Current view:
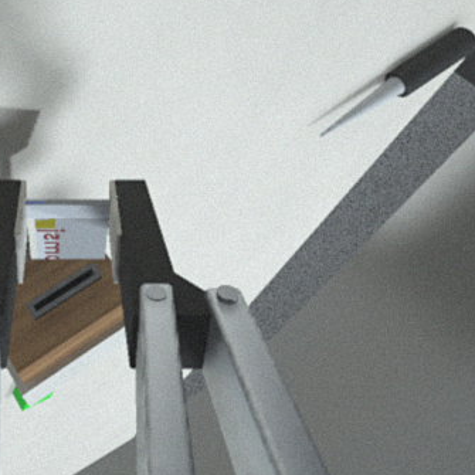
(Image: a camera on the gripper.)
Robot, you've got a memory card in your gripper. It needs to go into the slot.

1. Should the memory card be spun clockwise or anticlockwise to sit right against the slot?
anticlockwise
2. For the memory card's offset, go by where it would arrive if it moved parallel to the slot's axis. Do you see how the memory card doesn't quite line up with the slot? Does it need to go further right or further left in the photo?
It needs to go further left.
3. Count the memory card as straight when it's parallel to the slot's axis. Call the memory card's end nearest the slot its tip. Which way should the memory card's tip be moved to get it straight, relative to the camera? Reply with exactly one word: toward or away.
away
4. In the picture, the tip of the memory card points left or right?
left
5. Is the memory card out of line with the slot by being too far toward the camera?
No
